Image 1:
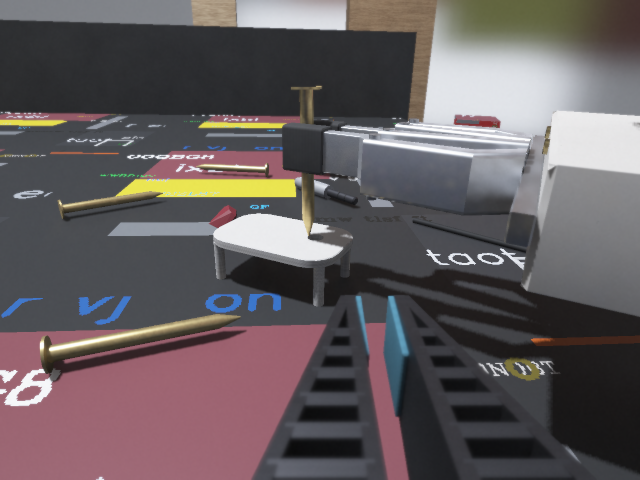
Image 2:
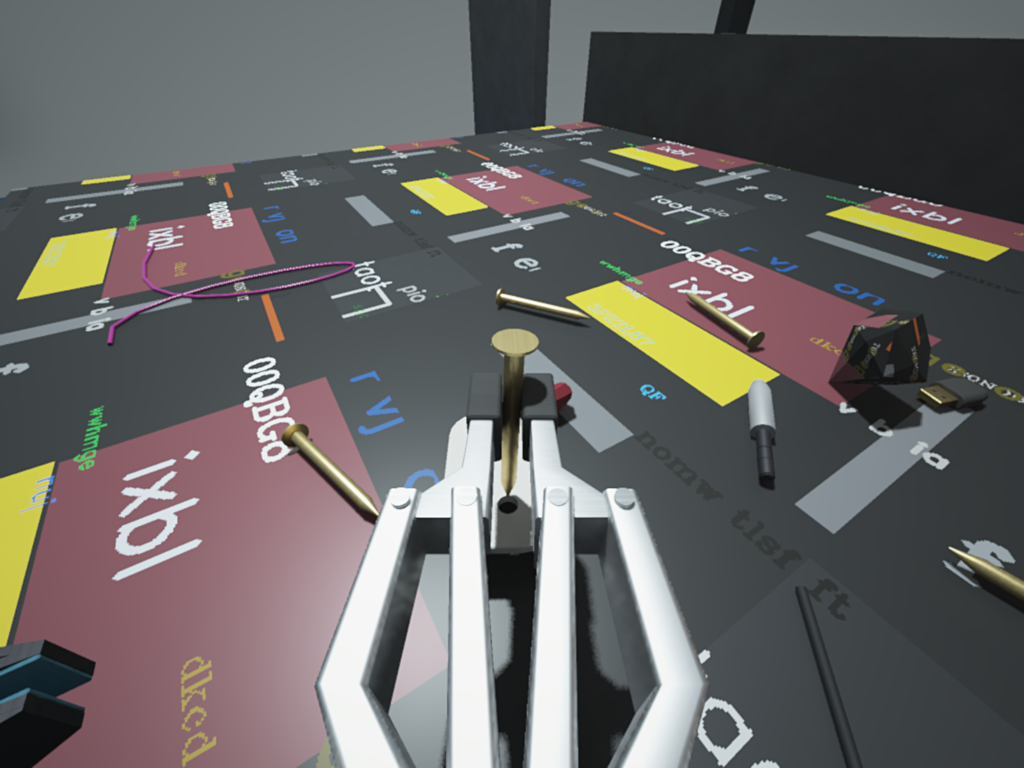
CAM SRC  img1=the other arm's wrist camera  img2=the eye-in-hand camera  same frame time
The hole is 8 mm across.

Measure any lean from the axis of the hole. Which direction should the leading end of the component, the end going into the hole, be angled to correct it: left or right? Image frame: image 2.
right
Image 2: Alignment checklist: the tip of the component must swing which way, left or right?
right
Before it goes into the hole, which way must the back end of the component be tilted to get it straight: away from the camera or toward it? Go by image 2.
The back end must be tilted 3° toward the camera.
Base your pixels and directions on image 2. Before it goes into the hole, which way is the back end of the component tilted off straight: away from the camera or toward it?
The back end is tilted 3° away from the camera.
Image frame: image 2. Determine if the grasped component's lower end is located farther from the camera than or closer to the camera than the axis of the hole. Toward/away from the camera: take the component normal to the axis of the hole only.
farther
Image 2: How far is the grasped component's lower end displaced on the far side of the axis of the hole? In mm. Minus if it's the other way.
3.6
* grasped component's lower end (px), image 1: (308, 235)
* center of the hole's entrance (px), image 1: (315, 237)
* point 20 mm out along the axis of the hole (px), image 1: (316, 198)
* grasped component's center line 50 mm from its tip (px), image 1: (307, 131)
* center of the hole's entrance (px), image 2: (507, 504)
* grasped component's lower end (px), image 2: (507, 495)
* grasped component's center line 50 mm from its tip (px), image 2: (512, 393)
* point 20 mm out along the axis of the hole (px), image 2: (507, 470)
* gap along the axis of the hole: 0.2 mm
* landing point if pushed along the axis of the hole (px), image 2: (507, 496)
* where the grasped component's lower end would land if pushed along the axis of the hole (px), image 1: (308, 236)
